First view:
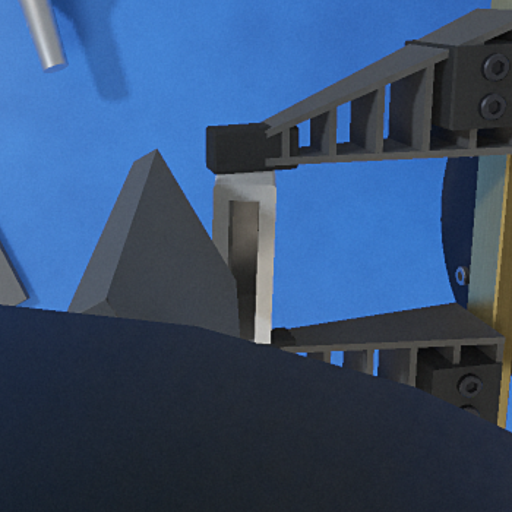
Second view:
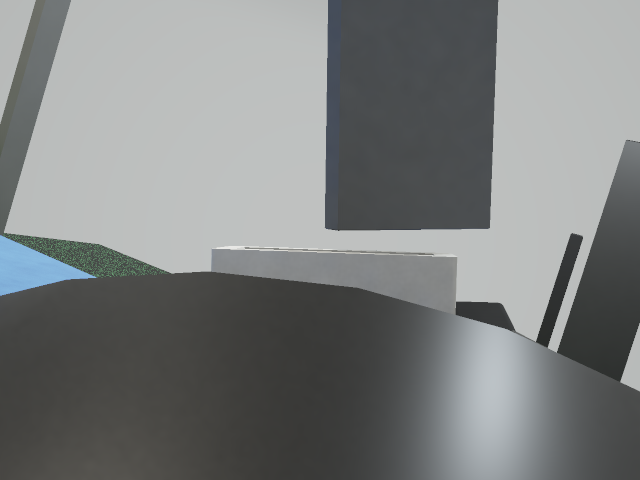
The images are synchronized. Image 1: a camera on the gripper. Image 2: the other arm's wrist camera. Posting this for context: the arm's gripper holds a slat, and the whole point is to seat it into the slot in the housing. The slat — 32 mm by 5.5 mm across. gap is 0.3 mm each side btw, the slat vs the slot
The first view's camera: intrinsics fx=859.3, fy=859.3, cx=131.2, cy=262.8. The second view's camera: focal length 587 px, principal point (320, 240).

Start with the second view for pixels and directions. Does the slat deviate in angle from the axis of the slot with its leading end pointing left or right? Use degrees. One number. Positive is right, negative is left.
1
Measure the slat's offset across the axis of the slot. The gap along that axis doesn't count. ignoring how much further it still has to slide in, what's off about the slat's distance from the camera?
it's too far
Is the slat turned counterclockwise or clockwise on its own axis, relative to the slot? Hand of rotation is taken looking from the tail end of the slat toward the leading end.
Counterclockwise
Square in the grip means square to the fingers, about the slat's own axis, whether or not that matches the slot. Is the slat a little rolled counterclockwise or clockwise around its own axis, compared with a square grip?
Counterclockwise
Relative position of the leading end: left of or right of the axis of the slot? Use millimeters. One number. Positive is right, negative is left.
13.1
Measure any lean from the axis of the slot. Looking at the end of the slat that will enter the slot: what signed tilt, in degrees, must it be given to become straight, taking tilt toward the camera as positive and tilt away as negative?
3°
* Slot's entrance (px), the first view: (242, 276)
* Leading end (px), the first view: (185, 221)
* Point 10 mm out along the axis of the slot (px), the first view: (241, 292)
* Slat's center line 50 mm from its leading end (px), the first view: (174, 311)
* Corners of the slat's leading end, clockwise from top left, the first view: (133, 161), (157, 147), (236, 280), (212, 292)
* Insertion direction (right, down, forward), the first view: [0.14, -0.30, 0.94]
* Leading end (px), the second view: (410, 228)
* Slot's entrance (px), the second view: (334, 250)
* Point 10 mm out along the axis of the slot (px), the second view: (336, 191)
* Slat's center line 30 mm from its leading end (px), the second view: (414, 63)
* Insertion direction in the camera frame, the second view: [-0.03, 1.00, 0.03]
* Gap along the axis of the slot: 4.0 mm
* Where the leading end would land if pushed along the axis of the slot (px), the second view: (409, 250)
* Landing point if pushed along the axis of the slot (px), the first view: (187, 216)
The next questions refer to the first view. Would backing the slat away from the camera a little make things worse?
No
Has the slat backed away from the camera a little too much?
No
